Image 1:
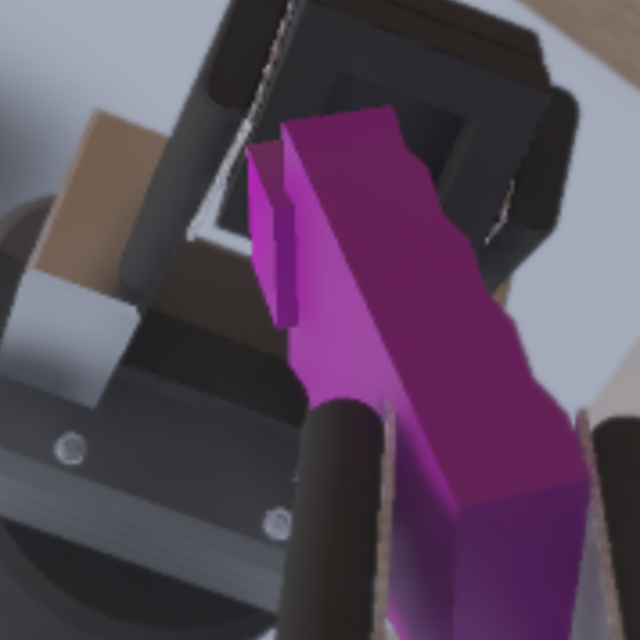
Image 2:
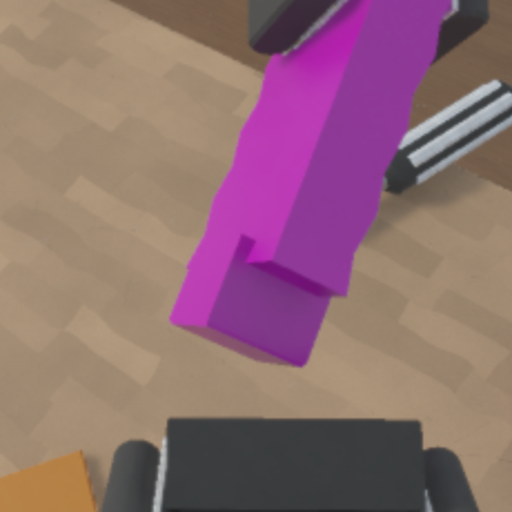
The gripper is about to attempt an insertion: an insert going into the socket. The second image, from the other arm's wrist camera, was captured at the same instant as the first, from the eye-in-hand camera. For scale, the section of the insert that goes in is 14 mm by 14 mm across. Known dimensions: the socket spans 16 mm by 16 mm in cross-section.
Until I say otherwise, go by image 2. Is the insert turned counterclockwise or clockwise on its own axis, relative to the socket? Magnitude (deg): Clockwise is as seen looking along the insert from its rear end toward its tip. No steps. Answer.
Counterclockwise, 23.2°
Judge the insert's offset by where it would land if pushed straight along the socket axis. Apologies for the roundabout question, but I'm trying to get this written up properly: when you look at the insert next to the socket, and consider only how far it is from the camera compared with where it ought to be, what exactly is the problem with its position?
It's too close to the camera
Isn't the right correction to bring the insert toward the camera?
No
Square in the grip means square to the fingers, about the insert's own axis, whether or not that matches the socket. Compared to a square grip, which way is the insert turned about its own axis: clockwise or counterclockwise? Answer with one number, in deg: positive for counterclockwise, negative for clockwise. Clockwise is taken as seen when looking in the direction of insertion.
1.9
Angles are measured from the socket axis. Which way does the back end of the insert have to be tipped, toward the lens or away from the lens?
Away from the lens
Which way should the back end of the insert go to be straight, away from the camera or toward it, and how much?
Away from the camera, 4.1 degrees.
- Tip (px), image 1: (316, 190)
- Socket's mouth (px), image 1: (381, 162)
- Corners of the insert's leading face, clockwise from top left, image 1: (248, 144), (379, 124), (379, 232), (253, 254)
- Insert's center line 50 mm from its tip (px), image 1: (484, 558)
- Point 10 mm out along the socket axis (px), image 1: (379, 197)
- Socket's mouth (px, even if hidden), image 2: (284, 431)
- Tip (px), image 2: (233, 345)
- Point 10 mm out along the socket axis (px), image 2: (283, 352)
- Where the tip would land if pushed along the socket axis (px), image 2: (233, 430)
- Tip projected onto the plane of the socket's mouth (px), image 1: (321, 152)
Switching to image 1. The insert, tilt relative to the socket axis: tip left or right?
Left
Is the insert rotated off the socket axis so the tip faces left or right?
Left
